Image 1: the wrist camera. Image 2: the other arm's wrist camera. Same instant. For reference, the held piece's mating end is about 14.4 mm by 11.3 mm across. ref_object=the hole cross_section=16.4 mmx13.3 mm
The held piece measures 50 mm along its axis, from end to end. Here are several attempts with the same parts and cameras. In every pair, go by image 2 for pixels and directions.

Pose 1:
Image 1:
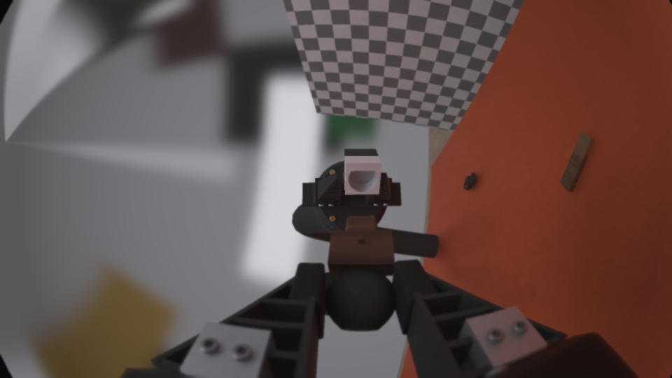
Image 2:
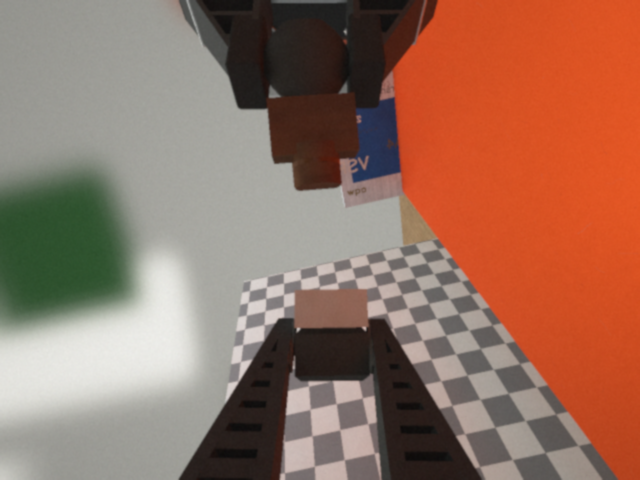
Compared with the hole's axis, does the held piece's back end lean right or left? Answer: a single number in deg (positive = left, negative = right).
4.5
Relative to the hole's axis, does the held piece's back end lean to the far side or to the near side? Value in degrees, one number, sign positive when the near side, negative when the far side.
9.9
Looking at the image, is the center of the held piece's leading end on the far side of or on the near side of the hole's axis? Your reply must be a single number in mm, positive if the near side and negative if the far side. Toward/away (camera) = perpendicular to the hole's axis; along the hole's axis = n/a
6.0
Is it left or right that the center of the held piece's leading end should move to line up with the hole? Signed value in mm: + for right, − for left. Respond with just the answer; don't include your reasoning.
3.2

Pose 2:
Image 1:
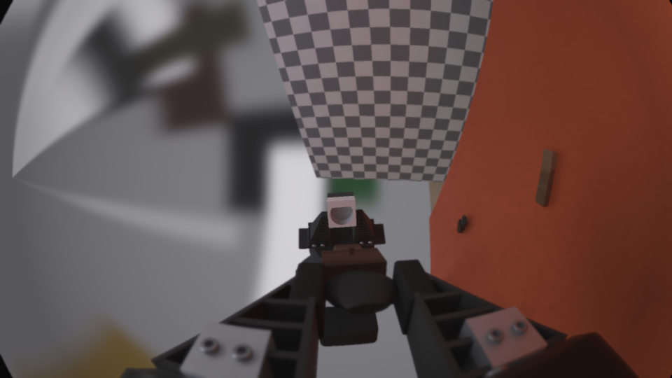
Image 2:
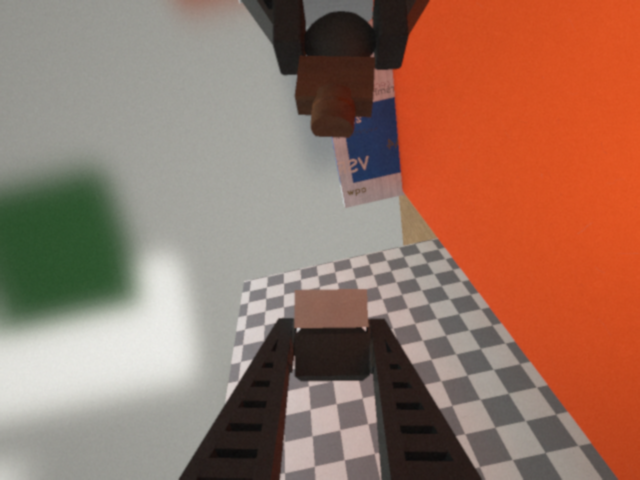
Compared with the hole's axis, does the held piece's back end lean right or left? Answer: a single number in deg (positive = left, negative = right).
-5.2
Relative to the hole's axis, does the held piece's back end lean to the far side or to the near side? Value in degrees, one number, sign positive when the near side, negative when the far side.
-7.8
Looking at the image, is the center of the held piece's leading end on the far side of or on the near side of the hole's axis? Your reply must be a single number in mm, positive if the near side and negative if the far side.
1.2
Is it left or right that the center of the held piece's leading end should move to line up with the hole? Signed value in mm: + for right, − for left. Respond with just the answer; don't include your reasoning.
-1.4

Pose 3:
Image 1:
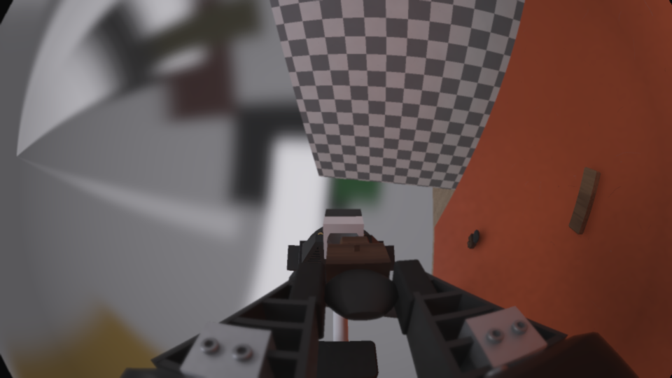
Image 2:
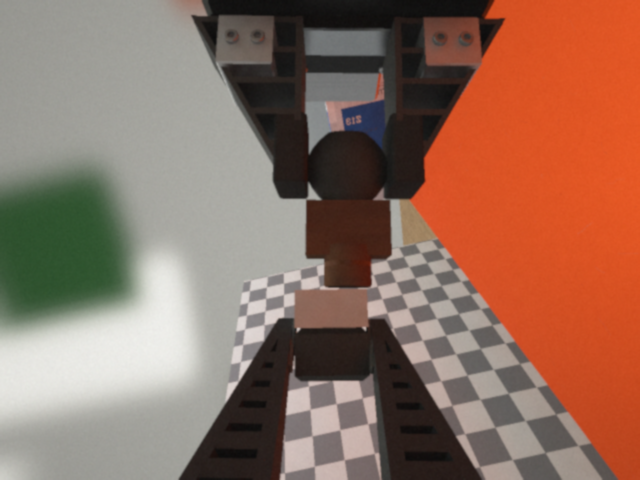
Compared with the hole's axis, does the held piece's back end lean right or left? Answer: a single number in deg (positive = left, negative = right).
-1.1
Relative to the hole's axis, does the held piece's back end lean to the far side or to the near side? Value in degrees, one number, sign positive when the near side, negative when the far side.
0.0
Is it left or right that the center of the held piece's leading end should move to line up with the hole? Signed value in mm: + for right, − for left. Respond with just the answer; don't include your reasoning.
-5.3

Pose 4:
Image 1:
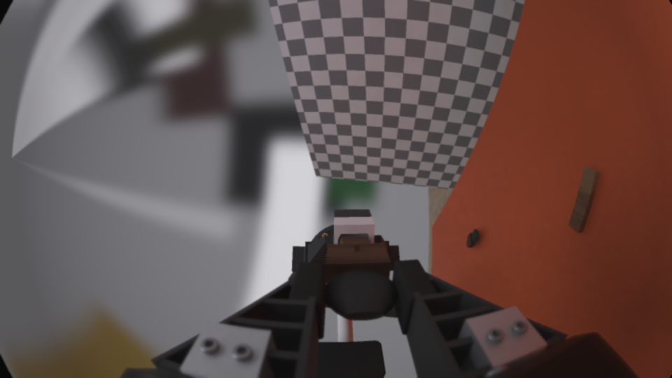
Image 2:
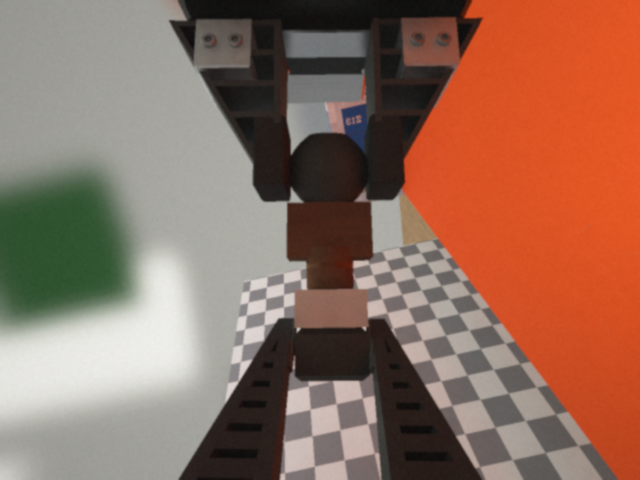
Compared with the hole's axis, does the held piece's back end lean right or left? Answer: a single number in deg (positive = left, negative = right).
0.0
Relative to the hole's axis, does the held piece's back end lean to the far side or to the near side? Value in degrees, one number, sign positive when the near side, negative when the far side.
0.0
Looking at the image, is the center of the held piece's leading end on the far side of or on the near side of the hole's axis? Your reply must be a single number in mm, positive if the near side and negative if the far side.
0.0
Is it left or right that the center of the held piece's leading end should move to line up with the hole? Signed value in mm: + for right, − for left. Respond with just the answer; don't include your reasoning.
0.0
